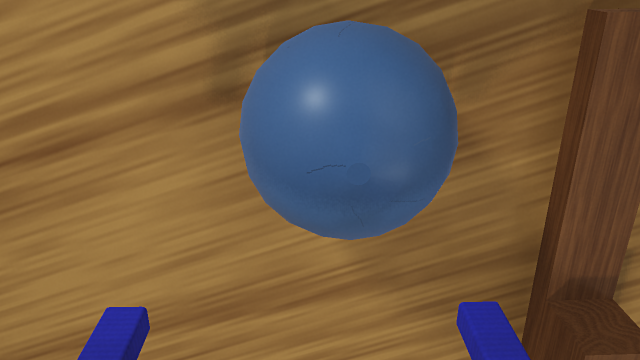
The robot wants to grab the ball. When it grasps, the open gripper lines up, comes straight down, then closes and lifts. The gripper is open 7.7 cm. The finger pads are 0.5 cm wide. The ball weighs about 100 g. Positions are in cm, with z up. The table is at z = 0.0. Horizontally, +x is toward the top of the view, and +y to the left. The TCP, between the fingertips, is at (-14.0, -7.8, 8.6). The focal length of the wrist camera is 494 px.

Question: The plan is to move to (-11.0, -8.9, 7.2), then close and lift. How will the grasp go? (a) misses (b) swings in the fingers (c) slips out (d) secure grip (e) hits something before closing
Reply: a

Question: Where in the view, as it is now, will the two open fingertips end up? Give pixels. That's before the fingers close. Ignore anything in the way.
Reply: (191, 183) and (496, 181)

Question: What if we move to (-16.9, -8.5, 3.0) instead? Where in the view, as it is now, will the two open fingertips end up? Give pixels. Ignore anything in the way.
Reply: (220, 280) and (423, 278)
